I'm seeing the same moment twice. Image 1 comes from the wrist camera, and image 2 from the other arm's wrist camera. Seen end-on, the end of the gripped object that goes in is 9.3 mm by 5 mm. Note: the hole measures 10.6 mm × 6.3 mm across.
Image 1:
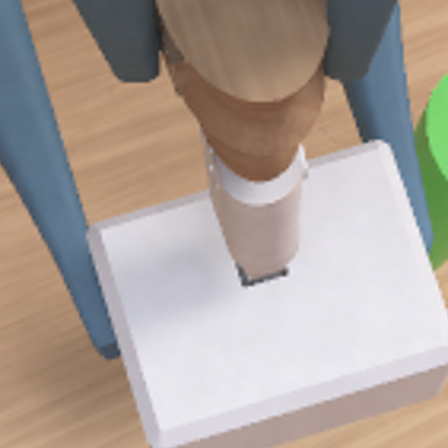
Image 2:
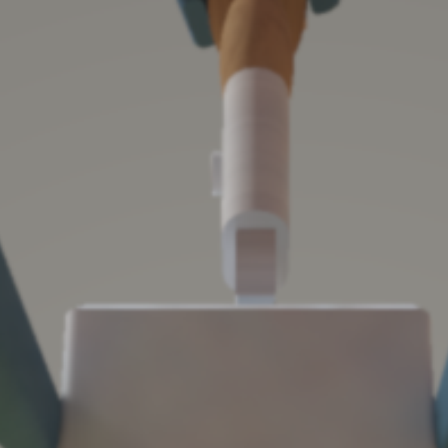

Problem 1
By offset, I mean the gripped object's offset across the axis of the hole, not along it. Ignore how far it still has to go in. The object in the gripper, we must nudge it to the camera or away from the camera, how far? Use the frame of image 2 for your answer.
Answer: To the camera, 2 mm.
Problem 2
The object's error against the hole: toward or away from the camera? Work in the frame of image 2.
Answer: Away
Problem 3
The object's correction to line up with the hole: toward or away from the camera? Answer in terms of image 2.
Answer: Toward
